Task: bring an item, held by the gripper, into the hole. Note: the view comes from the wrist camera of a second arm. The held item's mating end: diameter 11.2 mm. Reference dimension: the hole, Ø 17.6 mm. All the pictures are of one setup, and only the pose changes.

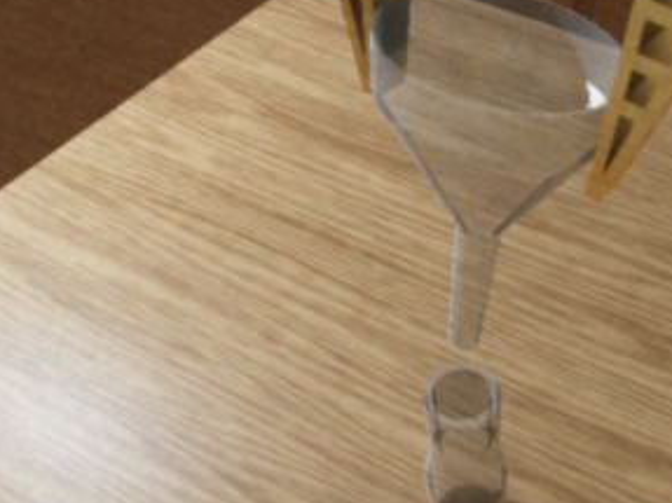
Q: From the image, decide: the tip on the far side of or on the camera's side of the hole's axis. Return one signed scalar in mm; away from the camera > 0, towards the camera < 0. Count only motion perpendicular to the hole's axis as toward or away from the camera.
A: +12.4
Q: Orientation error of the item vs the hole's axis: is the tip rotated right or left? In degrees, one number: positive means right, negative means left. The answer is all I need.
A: -8
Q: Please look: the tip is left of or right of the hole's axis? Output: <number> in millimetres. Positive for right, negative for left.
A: +1.4
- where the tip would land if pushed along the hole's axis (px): [465, 359]

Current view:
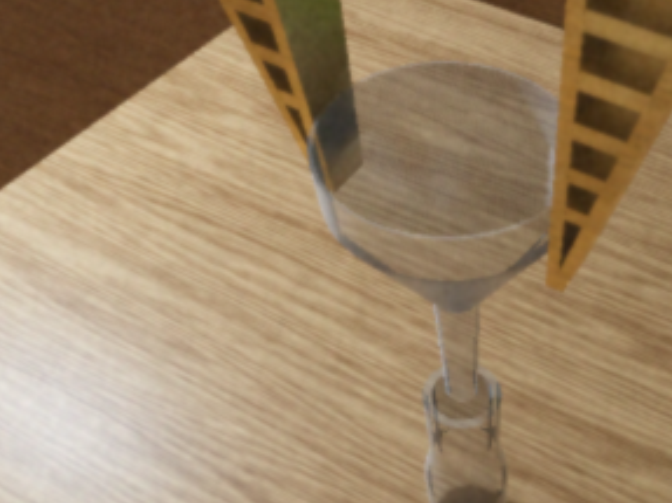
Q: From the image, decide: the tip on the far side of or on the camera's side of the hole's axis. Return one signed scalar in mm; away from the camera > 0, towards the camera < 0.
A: 0.0
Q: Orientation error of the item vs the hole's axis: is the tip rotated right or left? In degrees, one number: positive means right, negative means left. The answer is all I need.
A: 0
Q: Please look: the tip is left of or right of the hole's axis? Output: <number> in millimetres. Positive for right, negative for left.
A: 0.0
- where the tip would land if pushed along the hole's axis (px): [462, 394]

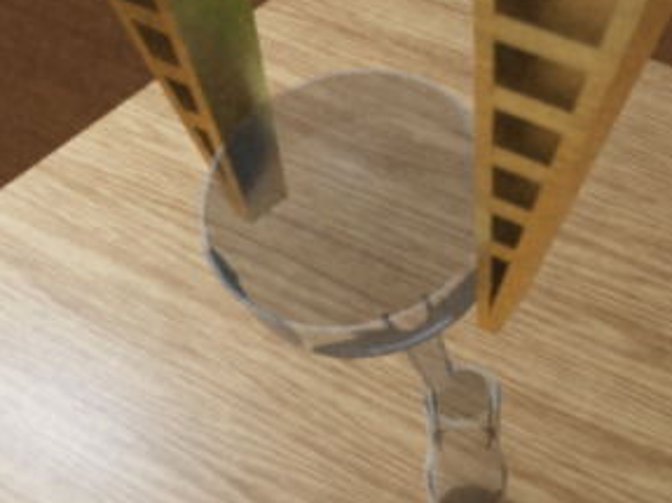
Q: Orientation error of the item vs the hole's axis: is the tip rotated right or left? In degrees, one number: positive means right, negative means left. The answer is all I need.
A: +8
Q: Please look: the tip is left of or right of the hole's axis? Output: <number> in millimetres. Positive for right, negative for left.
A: -5.9
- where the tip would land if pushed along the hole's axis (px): [441, 394]

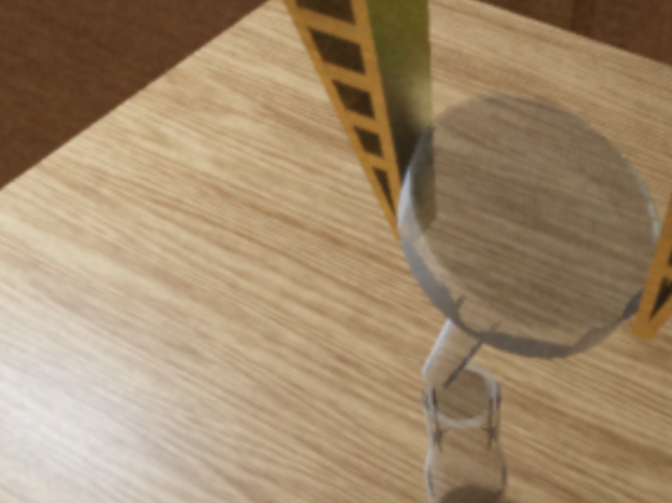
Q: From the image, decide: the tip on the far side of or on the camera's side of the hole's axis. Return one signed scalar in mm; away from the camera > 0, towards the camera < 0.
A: +5.2
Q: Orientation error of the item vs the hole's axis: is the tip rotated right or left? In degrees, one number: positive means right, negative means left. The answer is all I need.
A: -17
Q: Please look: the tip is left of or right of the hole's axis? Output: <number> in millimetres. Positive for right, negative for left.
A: -6.5
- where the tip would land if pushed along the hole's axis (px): [438, 380]
